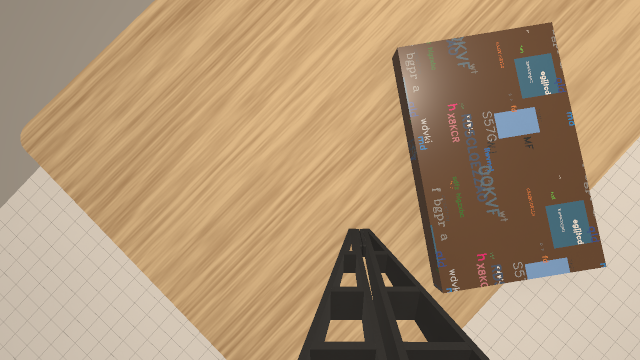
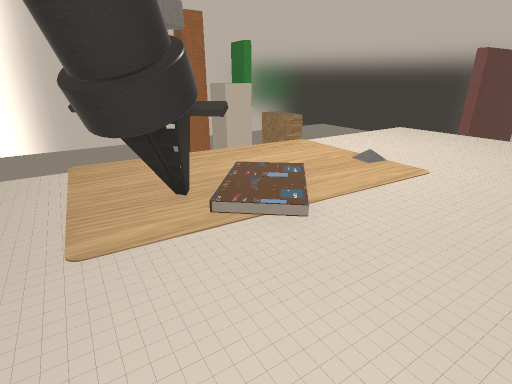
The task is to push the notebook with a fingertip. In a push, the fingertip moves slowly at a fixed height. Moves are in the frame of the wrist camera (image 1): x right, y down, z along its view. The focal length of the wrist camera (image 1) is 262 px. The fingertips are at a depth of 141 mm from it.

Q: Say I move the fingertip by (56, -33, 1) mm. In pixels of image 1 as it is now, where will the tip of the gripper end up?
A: (461, 173)

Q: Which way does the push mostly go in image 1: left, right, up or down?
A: right

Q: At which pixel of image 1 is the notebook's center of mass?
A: (492, 155)

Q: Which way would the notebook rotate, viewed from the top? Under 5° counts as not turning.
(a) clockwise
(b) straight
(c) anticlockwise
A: b

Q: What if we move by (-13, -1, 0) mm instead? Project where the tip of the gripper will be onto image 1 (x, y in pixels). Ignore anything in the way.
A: (334, 233)
